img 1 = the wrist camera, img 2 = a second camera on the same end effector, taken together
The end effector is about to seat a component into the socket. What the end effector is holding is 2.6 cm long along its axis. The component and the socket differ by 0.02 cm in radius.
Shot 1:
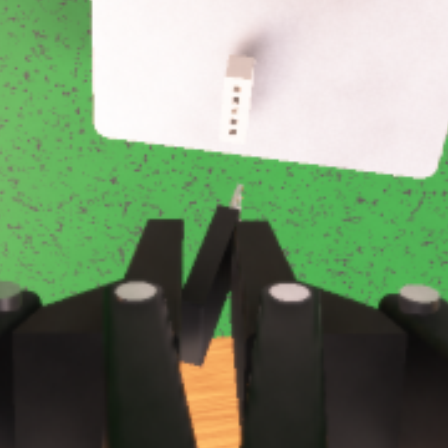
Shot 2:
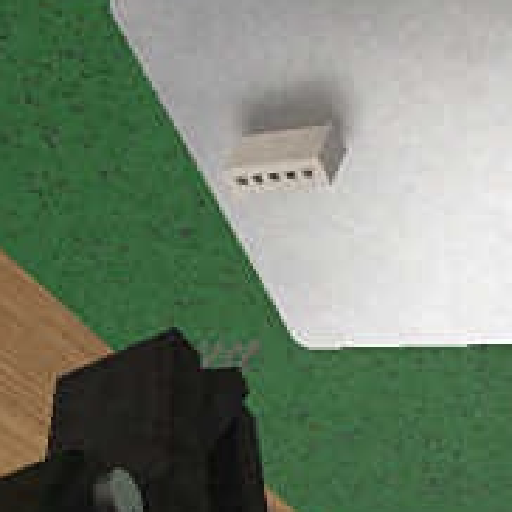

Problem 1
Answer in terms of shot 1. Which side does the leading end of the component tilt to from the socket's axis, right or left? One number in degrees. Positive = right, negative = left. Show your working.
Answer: Leading end at (239, 208)
20 mm back along its center line: (202, 304)
If it were straight, that would be at (223, 305)
The difference has a component of 21.8 px left
At about 7.04 px/mm, that's 21.8 / 7.04 = 3.1 mm
Its back end leans asin(3.1 / 20) = 9° that way, so its leading end points right
So: 9
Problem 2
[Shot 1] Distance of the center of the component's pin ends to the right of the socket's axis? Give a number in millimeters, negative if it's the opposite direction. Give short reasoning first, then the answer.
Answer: Leading end at (239, 208), socket at (234, 111)
Gap along the axis ≈ 27.1 mm
Pushed straight in, it lands at (254, 108)
Its miss has a component of 19.4 px right
Scale that way ≈ 5.37 px/mm
Offset = 19.4 / 5.37 = 3.6 mm
So: 3.6
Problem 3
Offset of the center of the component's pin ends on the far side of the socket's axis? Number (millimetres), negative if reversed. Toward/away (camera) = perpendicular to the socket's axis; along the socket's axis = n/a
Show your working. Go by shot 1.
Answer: Shot 1: leading end at (239, 208), socket at (234, 111)
Shot 2: leading end at (221, 343), socket at (274, 177)
Let g be the gap along the axis, d the offset away from shot 1's camera, and s the offset to the right in shot 1
s ≈ 3.6 mm
In shot 1 it looks 15.2 mm out along the axis: 0.61 g + 0.79 d - 0.01 s = 15.2
In shot 2 it looks 3.5 mm across the axis (right is positive): -0.75 d + 0.66 s = 3.5
Solving: g = 26.9 mm, d = -1.5 mm
So: -1.5
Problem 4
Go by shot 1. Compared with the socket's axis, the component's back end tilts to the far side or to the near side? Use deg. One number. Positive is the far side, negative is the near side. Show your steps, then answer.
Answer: Leading end at (239, 208)
20 mm back along its center line: (202, 304)
If it were straight, that would be at (223, 305)
The difference has a component of 4.3 px to the far side
At about 4.65 px/mm, that's 4.3 / 4.65 = 0.9 mm
Its back end leans asin(0.9 / 20) = 3° that way, so its leading end points to the near side
So: 3
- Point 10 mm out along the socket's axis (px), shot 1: (228, 144)
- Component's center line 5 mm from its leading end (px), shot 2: (202, 370)
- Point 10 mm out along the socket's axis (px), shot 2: (249, 226)
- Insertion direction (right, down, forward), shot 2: [0.36, -0.76, 0.55]
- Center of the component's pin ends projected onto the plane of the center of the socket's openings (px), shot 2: (293, 197)
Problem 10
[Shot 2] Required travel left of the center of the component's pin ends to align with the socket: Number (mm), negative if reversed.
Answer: 3.5
